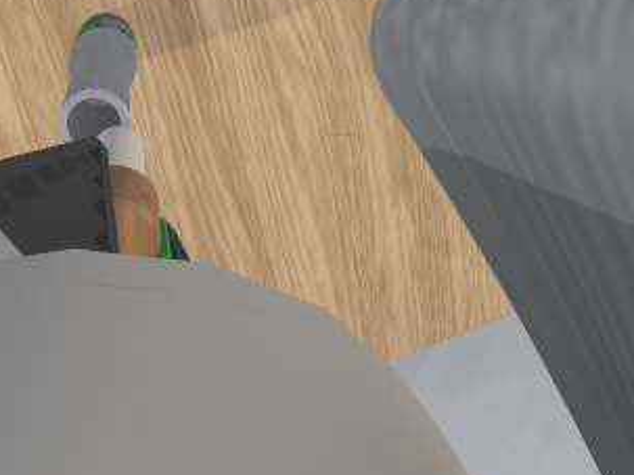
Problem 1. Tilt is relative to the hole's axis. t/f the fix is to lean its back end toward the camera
true

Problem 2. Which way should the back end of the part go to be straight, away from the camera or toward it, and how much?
Toward the camera, 5 degrees.

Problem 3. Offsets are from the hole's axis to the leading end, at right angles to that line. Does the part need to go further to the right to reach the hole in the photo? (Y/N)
N

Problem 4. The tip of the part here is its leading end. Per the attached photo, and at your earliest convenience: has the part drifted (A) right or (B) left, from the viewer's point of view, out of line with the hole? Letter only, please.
A

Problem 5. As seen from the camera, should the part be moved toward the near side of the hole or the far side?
near

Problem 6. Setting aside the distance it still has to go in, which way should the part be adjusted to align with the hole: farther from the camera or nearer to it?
Nearer
